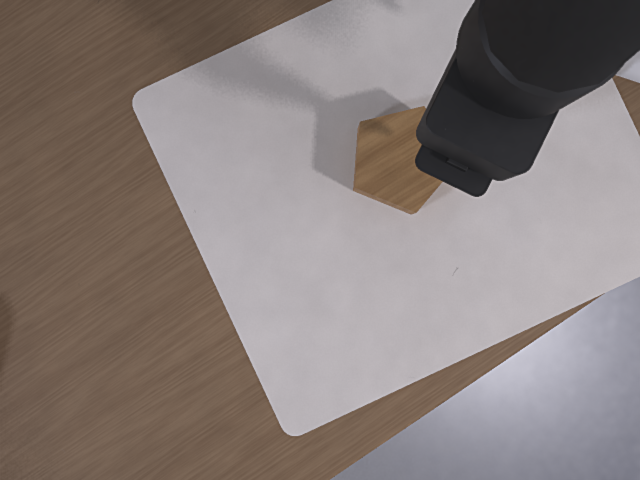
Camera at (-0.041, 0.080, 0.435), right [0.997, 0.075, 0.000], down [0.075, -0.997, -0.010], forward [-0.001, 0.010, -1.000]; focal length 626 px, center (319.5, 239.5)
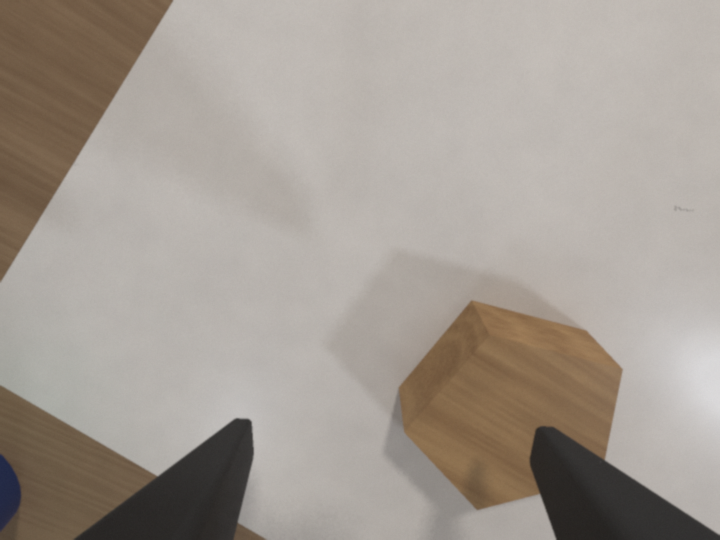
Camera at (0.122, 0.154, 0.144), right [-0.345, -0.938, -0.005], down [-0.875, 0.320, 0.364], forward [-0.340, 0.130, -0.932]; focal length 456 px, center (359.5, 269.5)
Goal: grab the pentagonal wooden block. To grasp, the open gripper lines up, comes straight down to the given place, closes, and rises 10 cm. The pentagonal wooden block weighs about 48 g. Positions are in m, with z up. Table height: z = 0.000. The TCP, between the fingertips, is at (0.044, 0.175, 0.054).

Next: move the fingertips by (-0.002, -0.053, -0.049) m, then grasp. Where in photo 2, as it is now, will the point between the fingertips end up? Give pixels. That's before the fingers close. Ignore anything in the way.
(536, 296)

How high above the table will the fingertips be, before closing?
0.005 m

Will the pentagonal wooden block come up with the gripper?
No.
